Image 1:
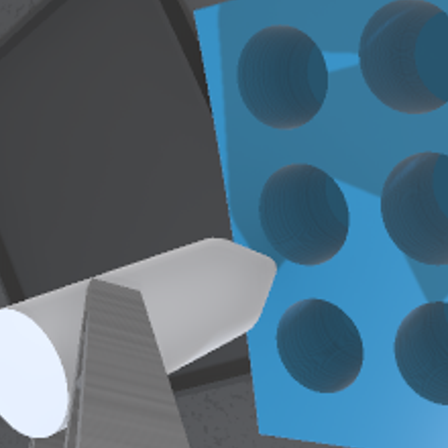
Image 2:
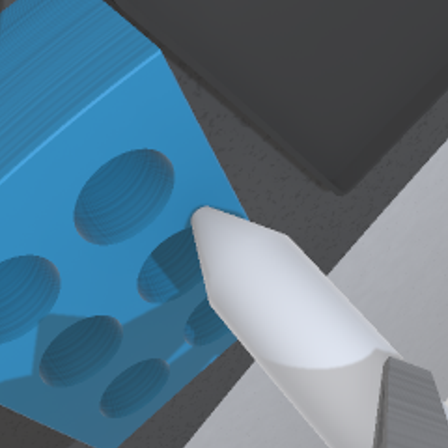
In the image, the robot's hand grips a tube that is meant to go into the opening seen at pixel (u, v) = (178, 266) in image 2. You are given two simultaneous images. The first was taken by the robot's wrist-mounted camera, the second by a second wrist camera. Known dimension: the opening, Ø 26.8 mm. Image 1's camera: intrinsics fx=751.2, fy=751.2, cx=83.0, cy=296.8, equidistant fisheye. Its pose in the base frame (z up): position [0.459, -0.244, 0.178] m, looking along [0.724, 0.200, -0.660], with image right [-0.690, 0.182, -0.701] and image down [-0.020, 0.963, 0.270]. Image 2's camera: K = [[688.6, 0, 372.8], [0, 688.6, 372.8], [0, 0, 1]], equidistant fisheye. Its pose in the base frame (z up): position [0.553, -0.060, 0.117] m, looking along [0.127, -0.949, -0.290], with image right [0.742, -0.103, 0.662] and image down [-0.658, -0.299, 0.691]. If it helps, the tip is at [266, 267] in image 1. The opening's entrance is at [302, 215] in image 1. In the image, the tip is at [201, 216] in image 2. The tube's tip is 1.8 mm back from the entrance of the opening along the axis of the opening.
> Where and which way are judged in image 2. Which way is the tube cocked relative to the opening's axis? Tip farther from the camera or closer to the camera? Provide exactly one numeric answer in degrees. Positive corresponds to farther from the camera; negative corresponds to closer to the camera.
-1
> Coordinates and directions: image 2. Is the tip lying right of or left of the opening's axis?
right
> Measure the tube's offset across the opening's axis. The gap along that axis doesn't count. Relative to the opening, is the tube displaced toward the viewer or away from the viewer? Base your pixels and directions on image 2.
Toward the viewer
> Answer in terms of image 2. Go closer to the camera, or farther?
Farther.
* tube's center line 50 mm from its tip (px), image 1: [150, 318]
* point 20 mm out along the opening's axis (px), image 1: [262, 230]
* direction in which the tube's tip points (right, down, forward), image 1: [0.69, -0.25, 0.68]
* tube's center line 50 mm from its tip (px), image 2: [322, 353]
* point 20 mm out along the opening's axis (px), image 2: [220, 313]
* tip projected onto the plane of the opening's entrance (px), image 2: [197, 212]
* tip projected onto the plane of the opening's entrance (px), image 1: [269, 266]
